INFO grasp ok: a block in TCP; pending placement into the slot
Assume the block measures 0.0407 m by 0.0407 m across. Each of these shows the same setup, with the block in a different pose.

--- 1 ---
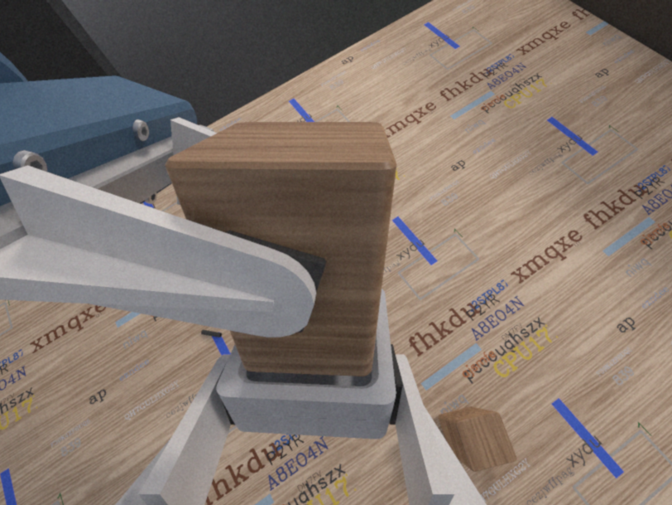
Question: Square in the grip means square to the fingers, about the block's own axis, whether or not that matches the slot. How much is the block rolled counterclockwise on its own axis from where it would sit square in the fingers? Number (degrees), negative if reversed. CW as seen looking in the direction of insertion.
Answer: 0
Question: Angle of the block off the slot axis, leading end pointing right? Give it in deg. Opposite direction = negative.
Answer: 0
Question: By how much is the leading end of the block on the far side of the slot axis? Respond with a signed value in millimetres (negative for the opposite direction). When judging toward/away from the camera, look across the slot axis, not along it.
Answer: 0.0
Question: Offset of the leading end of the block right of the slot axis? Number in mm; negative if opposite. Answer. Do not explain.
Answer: 0.0
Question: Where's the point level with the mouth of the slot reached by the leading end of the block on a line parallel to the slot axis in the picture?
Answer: [314, 331]

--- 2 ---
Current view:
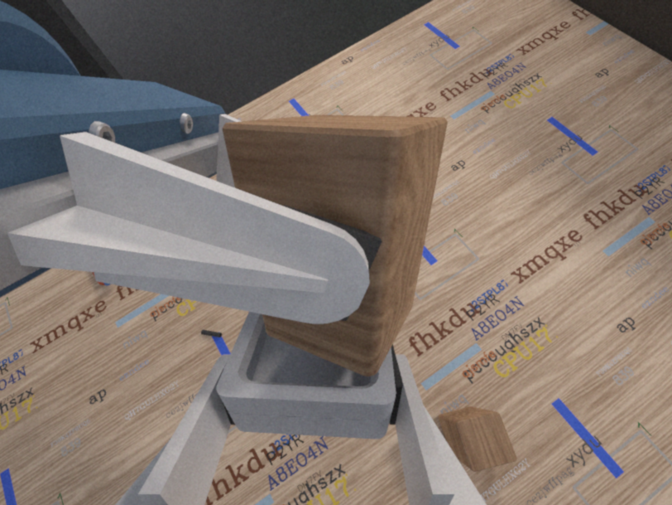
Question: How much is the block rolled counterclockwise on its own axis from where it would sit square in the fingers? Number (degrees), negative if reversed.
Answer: -27
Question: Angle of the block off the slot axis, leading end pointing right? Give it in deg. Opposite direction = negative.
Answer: 0
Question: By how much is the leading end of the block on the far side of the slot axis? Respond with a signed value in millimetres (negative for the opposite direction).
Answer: +1.3
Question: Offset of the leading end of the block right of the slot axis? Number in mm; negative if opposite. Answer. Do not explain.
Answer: +10.7
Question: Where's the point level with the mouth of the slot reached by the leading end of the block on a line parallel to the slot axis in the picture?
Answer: [343, 327]

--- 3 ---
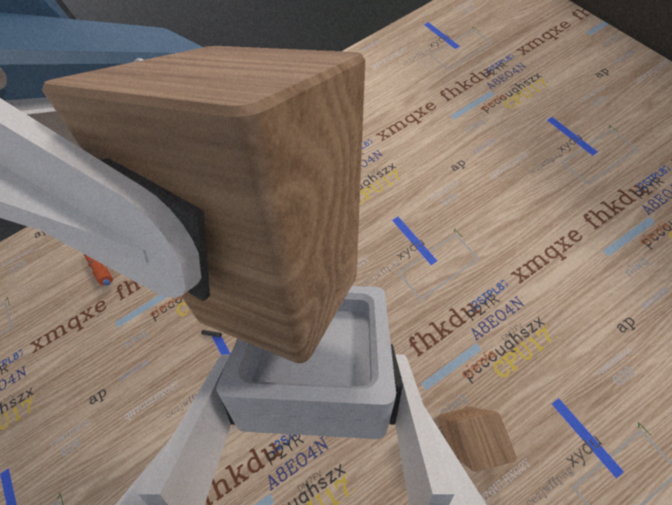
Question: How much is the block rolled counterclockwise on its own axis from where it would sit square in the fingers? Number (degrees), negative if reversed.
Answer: 0
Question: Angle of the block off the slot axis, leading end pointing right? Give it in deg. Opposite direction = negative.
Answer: +2
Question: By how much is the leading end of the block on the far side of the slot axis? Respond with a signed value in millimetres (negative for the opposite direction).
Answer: +4.6
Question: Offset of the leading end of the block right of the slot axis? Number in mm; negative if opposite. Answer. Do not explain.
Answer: -9.6
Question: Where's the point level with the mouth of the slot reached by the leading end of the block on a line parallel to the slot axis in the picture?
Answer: [287, 326]
